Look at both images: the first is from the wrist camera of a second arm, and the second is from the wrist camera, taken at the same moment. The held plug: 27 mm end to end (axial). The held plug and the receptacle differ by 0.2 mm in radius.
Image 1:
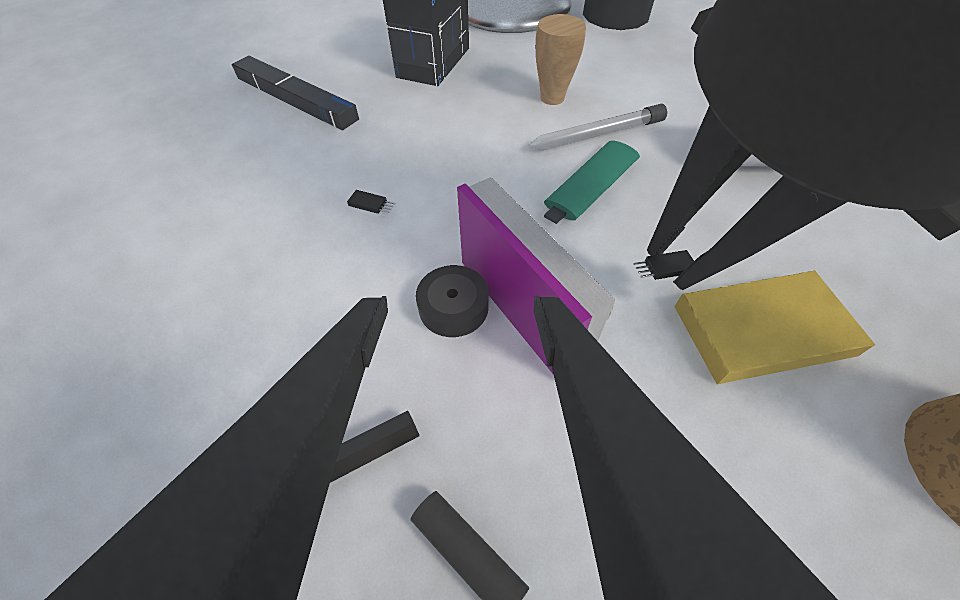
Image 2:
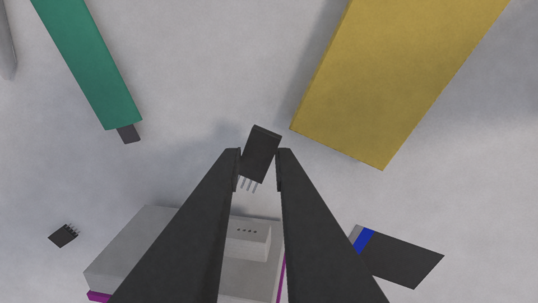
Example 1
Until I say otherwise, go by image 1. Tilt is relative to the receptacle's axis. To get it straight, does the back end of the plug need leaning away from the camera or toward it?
Away from the camera
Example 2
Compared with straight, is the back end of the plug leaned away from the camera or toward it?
Toward the camera
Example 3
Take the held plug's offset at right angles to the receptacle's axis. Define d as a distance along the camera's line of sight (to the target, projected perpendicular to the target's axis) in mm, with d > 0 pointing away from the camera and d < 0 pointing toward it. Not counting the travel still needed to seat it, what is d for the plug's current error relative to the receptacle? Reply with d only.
-1.7
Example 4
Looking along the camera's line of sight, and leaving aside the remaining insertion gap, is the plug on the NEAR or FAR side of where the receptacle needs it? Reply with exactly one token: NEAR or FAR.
NEAR
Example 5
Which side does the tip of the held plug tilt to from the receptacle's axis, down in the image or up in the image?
Up
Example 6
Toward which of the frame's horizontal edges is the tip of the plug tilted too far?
Toward the top edge
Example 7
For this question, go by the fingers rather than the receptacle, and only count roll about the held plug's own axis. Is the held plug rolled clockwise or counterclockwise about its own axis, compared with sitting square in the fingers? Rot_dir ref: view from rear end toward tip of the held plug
Clockwise
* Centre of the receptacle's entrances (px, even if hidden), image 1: (596, 295)
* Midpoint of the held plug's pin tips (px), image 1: (637, 270)
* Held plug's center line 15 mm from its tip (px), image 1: (667, 265)
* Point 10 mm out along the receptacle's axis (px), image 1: (613, 285)
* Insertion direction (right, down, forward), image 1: [-0.84, 0.45, -0.30]
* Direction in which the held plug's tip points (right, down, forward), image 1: [-0.97, 0.16, -0.15]
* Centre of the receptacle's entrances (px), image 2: (246, 230)
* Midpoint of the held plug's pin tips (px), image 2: (244, 189)
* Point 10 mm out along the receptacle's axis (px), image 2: (245, 212)
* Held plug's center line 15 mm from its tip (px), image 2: (256, 158)
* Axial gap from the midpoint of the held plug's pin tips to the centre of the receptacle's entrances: 23.7 mm
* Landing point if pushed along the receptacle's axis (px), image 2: (246, 233)
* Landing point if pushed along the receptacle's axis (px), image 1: (597, 293)
